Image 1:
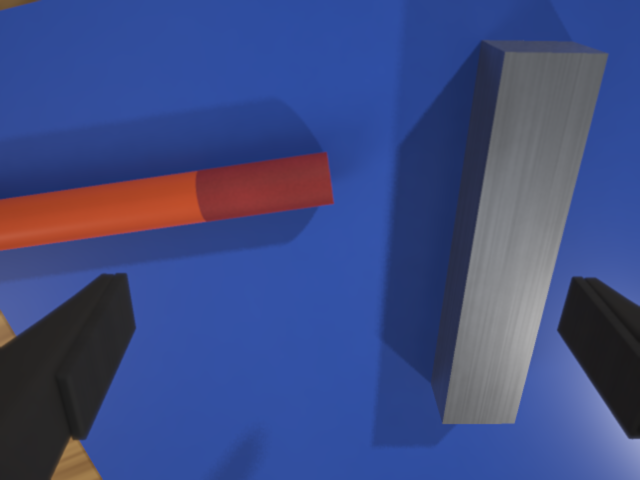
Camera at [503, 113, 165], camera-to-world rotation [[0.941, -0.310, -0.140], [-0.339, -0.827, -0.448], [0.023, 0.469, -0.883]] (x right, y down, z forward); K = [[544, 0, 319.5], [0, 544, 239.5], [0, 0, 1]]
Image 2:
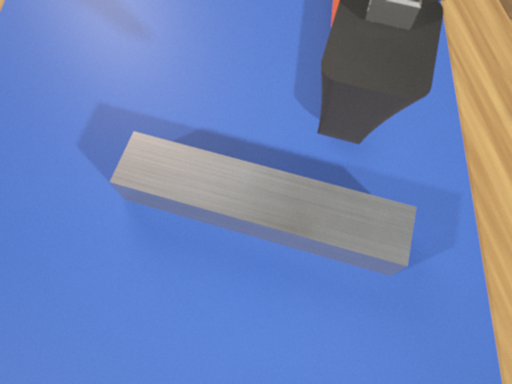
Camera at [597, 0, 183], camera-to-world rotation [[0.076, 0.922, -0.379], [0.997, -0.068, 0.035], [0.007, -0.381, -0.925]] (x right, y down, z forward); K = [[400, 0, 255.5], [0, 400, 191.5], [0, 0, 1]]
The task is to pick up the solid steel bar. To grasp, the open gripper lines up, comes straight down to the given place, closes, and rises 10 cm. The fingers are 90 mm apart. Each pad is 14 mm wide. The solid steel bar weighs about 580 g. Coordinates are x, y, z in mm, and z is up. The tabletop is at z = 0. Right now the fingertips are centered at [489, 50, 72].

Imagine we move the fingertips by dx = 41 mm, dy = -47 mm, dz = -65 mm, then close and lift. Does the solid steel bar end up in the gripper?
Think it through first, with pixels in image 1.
Open fingertips: [363, 264] and [622, 266]
Their height above the table: 6 mm
Way in: clear.
The fingers overlap it by 15 mm from their tips.
Width at the pads: 26 mm
Once gripped, the pads press on it head-on.
Weight: about 580 g
Center of mass: [499, 255], 7 mm horizontally from the middle of where it's gripped
The pads can hold that.
Answer: Yes

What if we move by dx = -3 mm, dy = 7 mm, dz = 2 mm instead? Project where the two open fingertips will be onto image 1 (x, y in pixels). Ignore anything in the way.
[96, 283] and [547, 286]

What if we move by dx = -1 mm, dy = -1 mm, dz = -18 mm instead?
[153, 263] and [530, 266]
